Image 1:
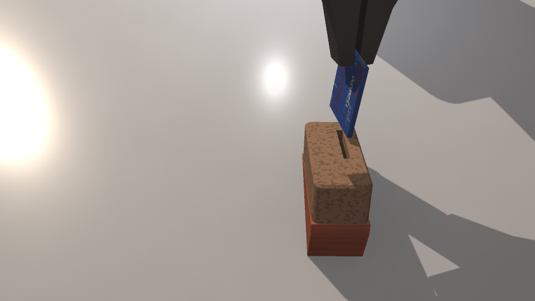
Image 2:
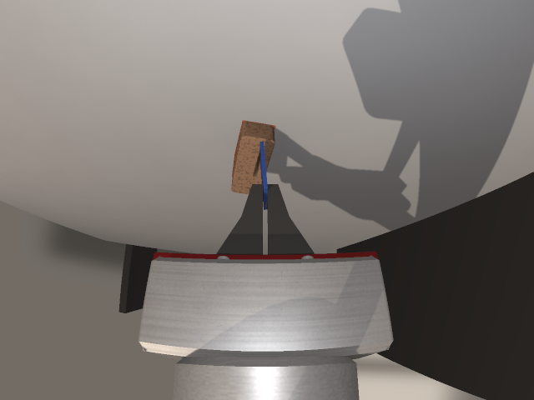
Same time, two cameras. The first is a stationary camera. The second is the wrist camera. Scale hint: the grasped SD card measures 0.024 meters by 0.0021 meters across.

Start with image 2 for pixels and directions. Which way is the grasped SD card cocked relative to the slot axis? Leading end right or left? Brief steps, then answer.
Leading end at [261, 154]
30 mm back along its center line: [265, 196]
If it were straight, that would be at [261, 191]
The difference has a component of 3.7 px right
At about 1.84 px/mm, that's 3.7 / 1.84 = 2.0 mm
Its rear end leans asin(2.0 / 30) = 4° that way, so its leading end points left
Answer: Left
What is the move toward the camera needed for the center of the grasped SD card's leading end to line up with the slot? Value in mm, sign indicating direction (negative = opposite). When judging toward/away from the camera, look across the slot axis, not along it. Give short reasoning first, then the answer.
Image 2: leading end at [261, 154], slot at [258, 164]
Image 1: leading end at [340, 121], slot at [343, 143]
Let g be the gap along the axis, d the offset away from image 2's camera, and s the offset to the right in image 2
s ≈ 2.3 mm
In image 2 it looks -6.1 mm out along the axis: 0.69 g + 0.72 d - 0.01 s = -6.1
In image 1 it looks 9.1 mm out along the axis: 0.89 g - 0.43 d + 0.16 s = 9.1
Solving: g = 3.9 mm, d = -12.2 mm
Answer: -12.2
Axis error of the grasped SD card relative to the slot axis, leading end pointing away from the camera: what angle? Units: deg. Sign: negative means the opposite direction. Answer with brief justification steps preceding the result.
Leading end at [261, 154]
30 mm back along its center line: [265, 196]
If it were straight, that would be at [261, 191]
The difference has a component of 5.6 px away from the camera
At about 1.18 px/mm, that's 5.6 / 1.18 = 4.7 mm
Its rear end leans asin(4.7 / 30) = 9° that way, so its leading end points toward the camera
Answer: -9
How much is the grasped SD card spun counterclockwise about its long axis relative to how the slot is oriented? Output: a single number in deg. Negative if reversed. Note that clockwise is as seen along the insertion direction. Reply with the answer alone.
12
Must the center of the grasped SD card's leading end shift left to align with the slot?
Yes
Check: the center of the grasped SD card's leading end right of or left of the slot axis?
Right
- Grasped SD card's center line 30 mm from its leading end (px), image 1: [354, 57]
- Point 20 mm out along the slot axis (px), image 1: [347, 97]
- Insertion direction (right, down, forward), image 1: [-0.01, 0.88, 0.48]
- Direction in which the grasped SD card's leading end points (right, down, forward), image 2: [-0.07, -0.87, 0.49]
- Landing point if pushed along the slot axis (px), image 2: [261, 150]
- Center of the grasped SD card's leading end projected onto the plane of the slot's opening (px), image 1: [339, 129]
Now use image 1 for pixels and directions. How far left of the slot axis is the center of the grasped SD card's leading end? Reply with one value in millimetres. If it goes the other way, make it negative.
2.1
